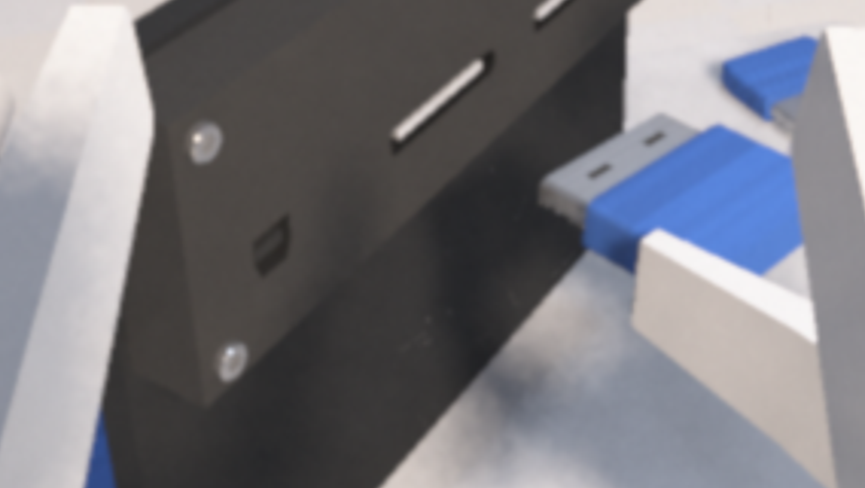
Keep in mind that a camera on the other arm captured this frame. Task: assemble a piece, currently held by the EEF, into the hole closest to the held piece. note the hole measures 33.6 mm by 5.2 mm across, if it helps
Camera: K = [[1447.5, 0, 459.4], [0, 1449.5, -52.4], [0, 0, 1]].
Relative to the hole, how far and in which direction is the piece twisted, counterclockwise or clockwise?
It's twisted 4.3° clockwise.

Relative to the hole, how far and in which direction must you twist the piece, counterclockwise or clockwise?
Twist it 4.3° counterclockwise.

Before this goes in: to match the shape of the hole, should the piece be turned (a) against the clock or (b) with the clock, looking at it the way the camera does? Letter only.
a

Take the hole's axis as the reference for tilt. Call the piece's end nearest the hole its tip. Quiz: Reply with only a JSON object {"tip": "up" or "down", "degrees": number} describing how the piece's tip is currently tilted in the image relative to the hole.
{"tip": "up", "degrees": 7.8}

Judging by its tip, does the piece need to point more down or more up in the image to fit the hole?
down

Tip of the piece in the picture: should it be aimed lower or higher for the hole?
lower

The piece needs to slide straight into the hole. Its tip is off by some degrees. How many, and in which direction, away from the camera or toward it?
8.1 degrees, away from the camera.

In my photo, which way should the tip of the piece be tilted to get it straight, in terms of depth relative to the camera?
Toward the camera
